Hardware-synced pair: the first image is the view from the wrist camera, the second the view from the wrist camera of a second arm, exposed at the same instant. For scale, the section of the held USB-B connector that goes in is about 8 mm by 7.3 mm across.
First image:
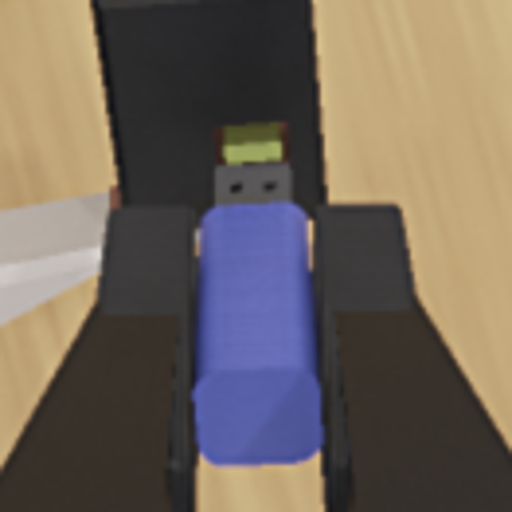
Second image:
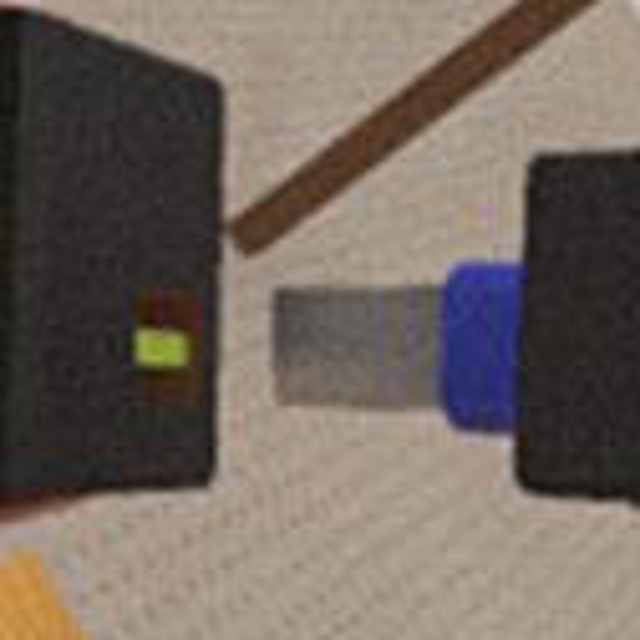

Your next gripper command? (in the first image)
It's lined up and straight, so slide it straight in.
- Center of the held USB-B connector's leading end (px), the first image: [254, 193]
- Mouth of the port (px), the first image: [253, 155]
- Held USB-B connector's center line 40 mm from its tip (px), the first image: [258, 397]
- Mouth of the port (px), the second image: [170, 348]
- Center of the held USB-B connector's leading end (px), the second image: [297, 350]
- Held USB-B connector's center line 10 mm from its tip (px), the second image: [442, 351]
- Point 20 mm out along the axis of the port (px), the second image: [449, 349]
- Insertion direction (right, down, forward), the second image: [-0.88, 0.03, 0.48]
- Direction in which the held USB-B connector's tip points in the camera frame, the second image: [-0.88, 0.03, 0.48]
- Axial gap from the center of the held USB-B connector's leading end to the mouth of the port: 9 mm
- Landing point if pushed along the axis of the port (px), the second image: [171, 350]
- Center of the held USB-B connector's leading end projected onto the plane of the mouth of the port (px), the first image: [254, 156]

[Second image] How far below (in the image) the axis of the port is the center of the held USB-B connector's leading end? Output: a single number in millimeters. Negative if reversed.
0
